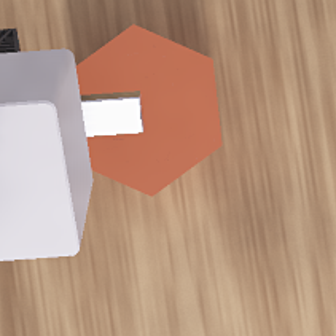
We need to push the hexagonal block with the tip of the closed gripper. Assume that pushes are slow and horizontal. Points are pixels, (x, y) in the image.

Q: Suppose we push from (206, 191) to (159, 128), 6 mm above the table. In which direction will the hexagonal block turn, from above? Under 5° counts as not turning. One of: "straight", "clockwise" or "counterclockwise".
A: straight

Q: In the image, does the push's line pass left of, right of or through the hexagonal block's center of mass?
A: Through it

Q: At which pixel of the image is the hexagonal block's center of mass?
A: (145, 111)
